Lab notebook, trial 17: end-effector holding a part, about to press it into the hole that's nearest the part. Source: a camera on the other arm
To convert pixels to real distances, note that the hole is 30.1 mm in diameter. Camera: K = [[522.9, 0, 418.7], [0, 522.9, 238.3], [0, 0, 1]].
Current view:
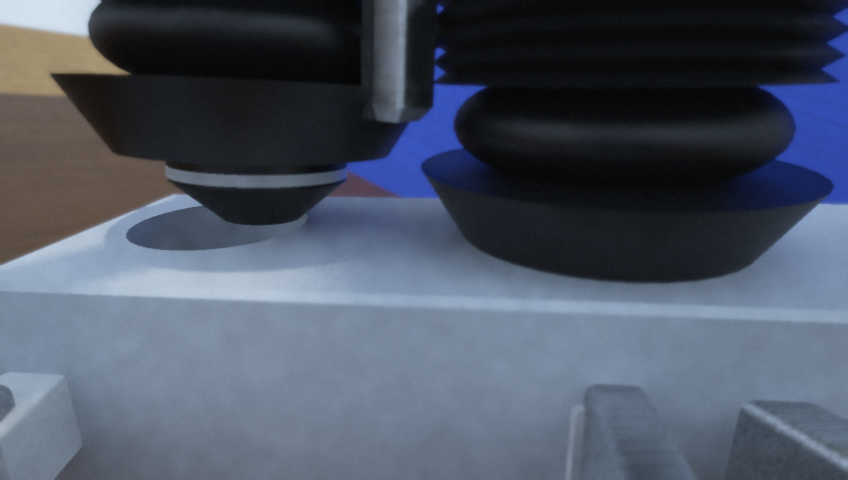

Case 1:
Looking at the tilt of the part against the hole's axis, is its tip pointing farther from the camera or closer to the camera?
closer
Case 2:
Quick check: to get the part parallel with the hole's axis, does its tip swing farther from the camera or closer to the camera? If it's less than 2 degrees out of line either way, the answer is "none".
farther
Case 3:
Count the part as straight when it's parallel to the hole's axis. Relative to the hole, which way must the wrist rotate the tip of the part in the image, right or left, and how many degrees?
Right, 4 degrees
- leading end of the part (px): [262, 217]
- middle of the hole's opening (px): [221, 222]
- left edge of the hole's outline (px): [127, 231]
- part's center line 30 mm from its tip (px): [256, 39]
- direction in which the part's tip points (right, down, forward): [-0.04, 0.97, 0.25]
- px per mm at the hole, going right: 6.0
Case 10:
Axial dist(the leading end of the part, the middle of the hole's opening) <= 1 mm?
yes
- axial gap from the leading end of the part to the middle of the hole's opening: 1 mm
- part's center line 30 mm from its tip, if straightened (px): [242, 38]
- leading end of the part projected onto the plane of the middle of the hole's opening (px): [262, 220]
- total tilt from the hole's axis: 5 degrees
